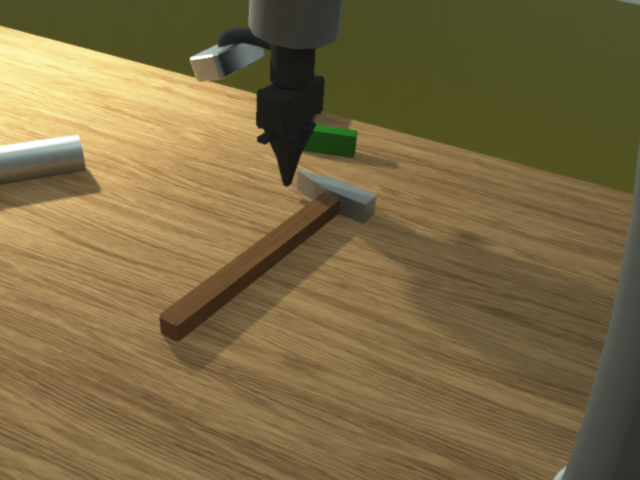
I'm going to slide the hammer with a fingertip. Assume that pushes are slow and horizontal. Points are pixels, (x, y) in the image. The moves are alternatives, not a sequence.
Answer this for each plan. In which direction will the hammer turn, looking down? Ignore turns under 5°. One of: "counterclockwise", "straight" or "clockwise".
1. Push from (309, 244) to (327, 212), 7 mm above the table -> clockwise
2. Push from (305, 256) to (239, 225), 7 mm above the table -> clockwise
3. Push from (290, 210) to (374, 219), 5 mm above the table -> counterclockwise
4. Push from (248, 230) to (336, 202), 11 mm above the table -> counterclockwise
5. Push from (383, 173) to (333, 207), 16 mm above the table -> clockwise
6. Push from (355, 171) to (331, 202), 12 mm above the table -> straight
